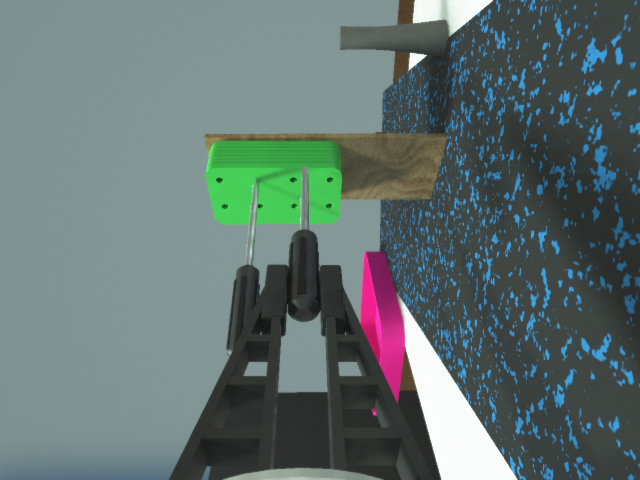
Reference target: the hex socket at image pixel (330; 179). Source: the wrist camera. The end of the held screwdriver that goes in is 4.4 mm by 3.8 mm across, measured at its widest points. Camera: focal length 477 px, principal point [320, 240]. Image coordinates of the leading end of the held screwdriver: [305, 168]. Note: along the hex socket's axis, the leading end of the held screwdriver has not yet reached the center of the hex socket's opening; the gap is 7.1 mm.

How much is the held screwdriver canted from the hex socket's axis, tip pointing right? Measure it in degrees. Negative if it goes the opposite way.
0

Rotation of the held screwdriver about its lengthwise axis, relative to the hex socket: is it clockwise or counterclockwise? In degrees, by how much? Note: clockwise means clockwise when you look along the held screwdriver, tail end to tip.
Hard to tell from this view: probably between 24 degrees clockwise and 22 degrees counterclockwise. I'd look again from closer, or from another side.

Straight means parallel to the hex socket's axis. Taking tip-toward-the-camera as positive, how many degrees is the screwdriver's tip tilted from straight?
-16 degrees

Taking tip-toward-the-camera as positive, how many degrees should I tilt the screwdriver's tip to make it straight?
16 degrees

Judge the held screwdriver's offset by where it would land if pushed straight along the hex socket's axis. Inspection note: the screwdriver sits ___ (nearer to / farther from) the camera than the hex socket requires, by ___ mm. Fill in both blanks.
Nearer to, 16 mm

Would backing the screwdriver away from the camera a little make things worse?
No
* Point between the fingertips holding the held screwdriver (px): [304, 273]
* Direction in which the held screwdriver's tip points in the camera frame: [-0.02, -0.56, 0.83]
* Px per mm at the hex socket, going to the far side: 1.2
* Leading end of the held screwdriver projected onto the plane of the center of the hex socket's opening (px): [305, 160]
